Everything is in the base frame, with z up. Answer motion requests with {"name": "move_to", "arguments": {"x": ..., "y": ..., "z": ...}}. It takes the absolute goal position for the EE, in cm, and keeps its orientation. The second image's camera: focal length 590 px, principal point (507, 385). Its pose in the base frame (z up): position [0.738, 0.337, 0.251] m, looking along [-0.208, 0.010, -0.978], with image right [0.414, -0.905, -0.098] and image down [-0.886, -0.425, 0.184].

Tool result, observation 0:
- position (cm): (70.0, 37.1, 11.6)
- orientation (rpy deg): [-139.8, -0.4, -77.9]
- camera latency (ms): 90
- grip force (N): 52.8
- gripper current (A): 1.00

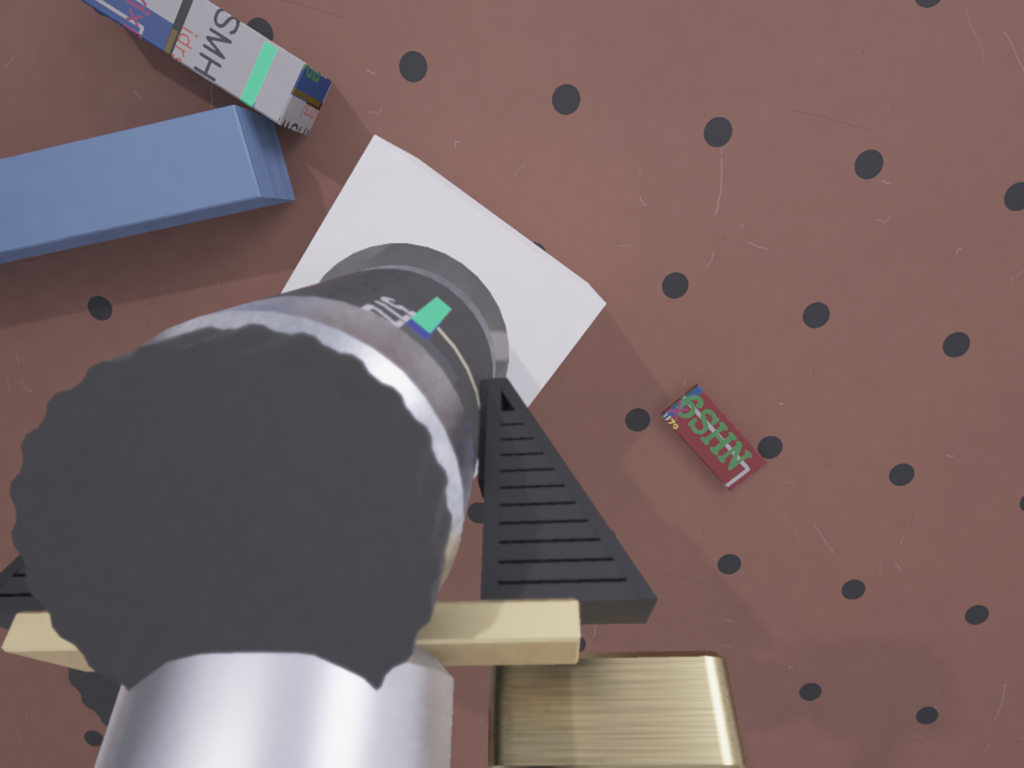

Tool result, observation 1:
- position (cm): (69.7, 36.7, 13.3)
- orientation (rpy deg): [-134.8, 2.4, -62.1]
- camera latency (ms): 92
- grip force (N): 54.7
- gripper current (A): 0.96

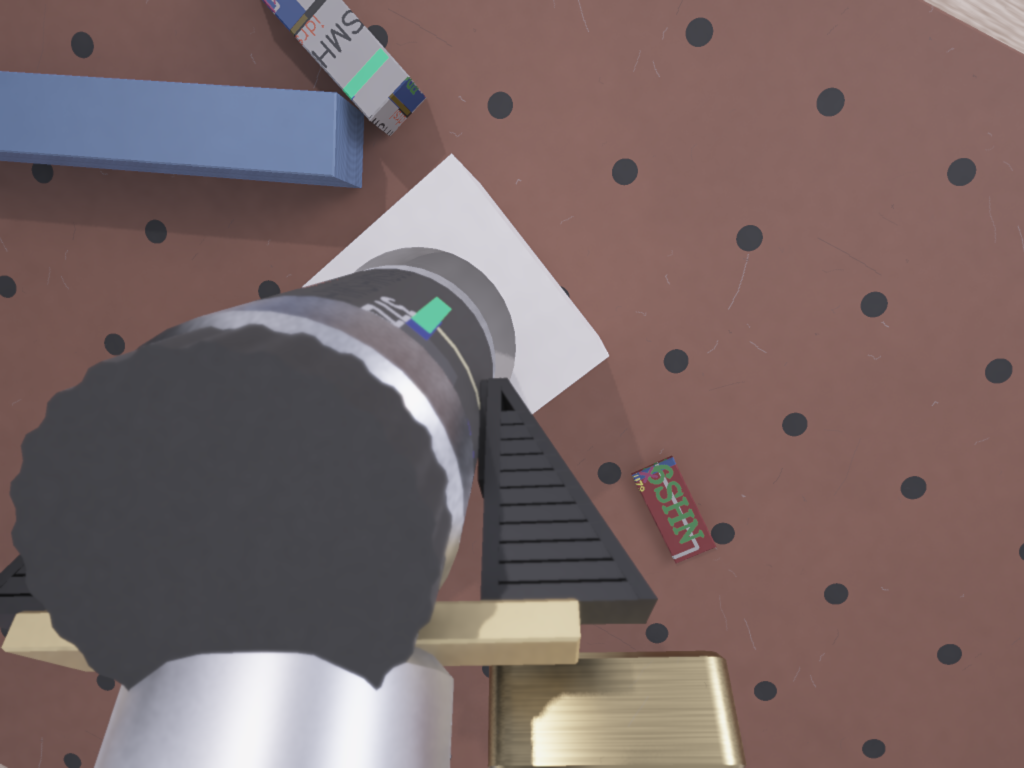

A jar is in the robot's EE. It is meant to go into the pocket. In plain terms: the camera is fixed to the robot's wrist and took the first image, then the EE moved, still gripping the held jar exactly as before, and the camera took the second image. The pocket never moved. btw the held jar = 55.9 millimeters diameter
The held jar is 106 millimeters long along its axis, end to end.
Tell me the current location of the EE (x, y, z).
(69.7, 36.7, 13.3)
